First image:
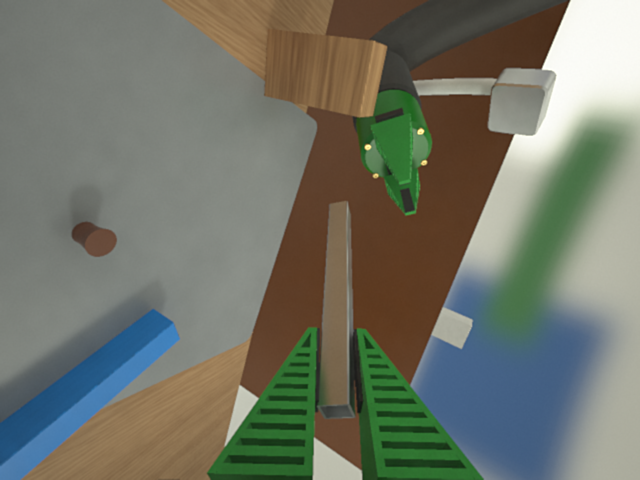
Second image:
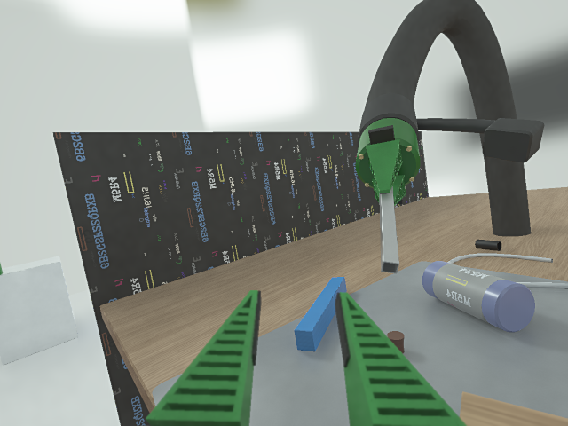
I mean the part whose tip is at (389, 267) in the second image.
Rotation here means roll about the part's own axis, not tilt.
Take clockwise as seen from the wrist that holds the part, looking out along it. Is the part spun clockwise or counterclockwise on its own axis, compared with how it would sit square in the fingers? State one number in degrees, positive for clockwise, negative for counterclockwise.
-16

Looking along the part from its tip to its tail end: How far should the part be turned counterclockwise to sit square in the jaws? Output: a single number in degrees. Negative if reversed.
16

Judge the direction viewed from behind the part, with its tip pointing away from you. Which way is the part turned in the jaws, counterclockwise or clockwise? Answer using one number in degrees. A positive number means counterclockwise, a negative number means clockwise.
16

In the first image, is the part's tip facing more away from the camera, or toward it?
Away
